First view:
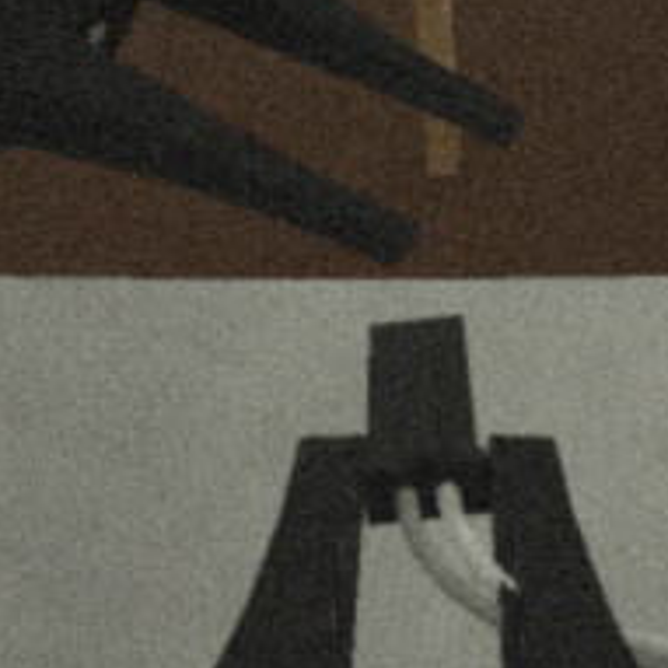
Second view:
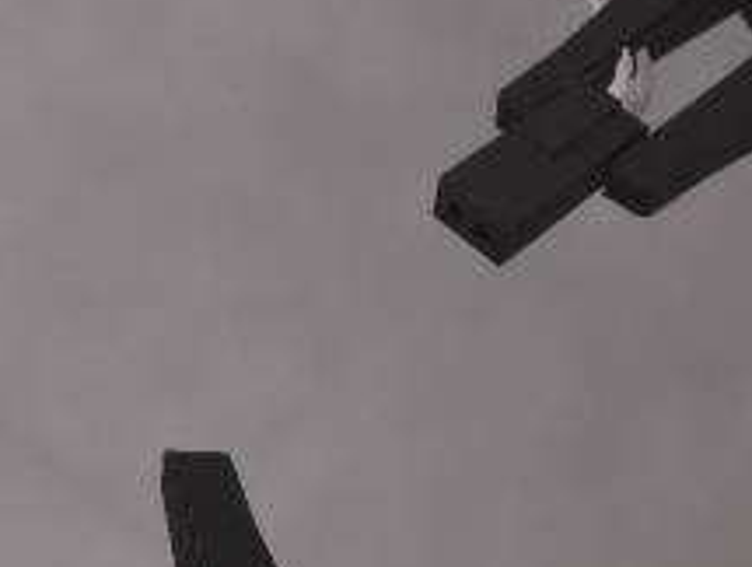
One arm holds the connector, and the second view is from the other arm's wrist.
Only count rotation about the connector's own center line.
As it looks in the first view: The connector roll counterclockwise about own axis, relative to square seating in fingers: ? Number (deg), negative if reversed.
6
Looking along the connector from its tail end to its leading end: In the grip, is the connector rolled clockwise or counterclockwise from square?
counterclockwise
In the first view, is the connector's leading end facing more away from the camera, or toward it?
away
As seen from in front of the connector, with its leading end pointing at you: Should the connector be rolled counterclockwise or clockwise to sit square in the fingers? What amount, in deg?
counterclockwise, 6°
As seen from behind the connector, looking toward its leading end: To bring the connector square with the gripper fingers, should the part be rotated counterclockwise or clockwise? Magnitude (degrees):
clockwise, 6°
